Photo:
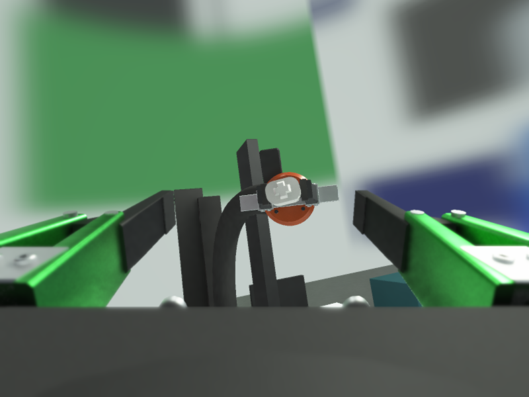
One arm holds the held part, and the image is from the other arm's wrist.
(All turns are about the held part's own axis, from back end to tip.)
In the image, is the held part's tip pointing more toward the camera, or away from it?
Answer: Toward

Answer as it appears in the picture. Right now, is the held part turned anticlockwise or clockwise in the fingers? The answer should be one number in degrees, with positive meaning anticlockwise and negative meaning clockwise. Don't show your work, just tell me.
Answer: 7

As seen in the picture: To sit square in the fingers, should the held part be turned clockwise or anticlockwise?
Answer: Clockwise

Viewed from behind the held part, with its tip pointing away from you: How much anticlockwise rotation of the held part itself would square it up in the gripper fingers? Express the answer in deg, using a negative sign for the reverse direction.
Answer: 7
